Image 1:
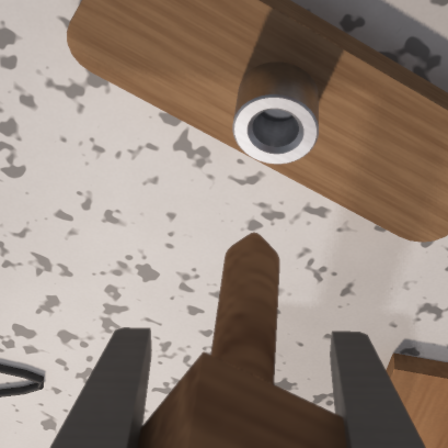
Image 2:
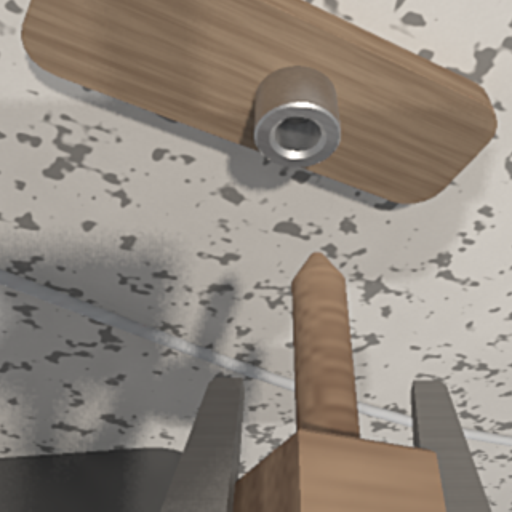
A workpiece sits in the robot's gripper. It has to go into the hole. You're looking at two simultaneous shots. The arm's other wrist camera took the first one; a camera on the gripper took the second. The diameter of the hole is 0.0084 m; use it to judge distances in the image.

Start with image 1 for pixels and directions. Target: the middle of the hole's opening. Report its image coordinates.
(275, 131)

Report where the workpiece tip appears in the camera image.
(254, 237)

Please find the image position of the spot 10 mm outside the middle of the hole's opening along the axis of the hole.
(272, 168)

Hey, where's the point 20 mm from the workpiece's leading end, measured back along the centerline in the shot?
(243, 352)

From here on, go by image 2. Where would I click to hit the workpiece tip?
(316, 255)

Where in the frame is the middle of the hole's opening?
(298, 137)

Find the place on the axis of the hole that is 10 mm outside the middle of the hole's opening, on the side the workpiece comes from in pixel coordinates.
(300, 178)

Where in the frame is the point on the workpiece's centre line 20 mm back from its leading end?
(325, 385)

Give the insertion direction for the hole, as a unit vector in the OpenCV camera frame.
[-0.06, -0.66, 0.75]

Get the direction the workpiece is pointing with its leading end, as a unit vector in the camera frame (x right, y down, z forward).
[-0.06, -0.70, 0.71]

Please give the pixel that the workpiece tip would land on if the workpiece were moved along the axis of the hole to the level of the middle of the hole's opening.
(308, 139)

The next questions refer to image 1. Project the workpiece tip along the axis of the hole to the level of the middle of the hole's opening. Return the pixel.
(264, 129)

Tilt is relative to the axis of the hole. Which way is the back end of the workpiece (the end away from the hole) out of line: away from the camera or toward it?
Toward it

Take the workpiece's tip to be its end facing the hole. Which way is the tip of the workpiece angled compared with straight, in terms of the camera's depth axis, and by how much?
Away from the camera, 3.3°

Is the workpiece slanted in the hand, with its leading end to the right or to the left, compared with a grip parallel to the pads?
Right

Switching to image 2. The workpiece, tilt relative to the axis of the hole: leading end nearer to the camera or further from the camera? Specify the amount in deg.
3.3° nearer
